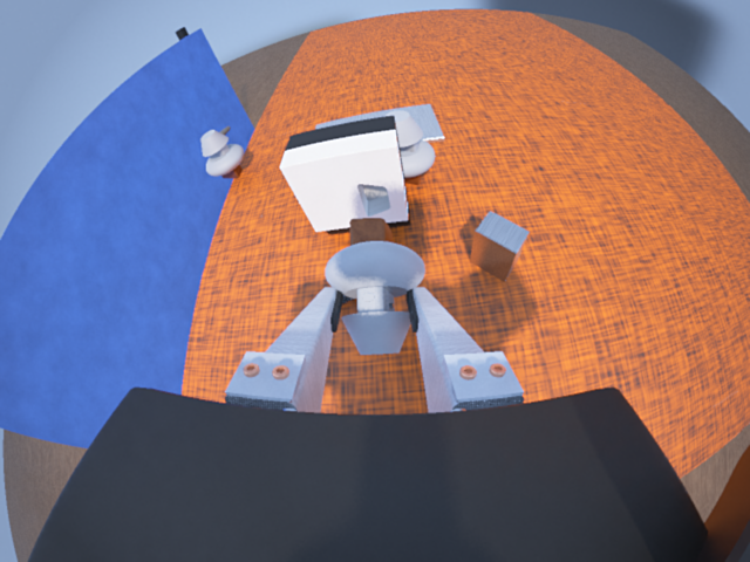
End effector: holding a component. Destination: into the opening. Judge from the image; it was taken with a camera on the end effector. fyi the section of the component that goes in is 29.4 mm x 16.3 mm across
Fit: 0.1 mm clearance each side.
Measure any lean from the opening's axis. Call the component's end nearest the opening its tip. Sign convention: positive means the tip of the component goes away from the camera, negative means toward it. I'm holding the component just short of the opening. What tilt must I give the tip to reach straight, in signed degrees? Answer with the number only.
14

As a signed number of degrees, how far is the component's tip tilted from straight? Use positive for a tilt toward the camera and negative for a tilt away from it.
+14°

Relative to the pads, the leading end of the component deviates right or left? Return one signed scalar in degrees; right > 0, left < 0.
-3

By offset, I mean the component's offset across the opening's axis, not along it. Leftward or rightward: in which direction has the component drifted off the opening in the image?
Leftward

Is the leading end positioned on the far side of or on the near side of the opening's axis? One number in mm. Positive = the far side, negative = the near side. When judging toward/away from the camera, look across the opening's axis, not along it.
-11.1

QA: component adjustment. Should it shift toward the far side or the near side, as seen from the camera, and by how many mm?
Far side, 11.1 mm

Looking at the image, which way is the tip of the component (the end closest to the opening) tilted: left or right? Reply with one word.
left

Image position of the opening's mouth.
(375, 199)

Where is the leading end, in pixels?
(373, 227)

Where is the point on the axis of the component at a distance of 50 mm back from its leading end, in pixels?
(378, 326)

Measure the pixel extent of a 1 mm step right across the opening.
1.7

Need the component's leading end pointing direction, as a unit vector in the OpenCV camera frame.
[-0.05, -0.97, 0.25]

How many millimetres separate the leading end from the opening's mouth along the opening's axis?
30.6 mm

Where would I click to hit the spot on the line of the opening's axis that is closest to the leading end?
(375, 240)

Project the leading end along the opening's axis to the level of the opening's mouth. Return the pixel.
(373, 186)

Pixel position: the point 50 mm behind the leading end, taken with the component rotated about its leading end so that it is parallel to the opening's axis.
(372, 320)

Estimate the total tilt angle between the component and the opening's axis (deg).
14°
